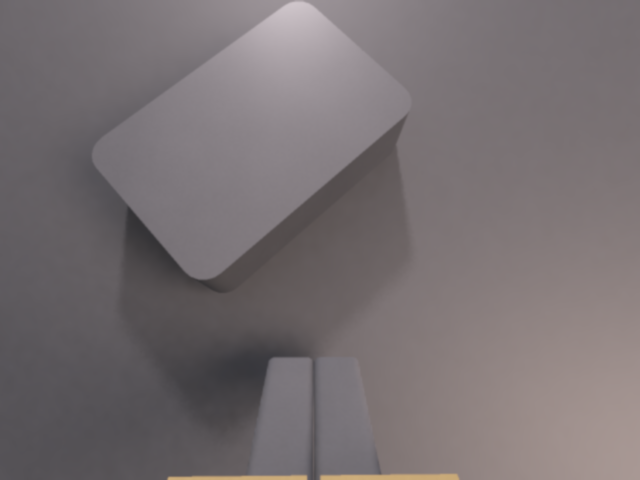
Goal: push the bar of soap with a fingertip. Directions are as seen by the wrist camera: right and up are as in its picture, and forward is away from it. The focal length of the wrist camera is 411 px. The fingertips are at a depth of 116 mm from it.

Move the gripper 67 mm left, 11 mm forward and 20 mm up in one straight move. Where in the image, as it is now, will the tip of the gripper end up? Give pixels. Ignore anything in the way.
(95, 304)

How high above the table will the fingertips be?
9 mm

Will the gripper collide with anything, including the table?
No.

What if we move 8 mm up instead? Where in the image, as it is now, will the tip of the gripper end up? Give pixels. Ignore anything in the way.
(313, 351)

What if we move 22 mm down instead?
(313, 458)
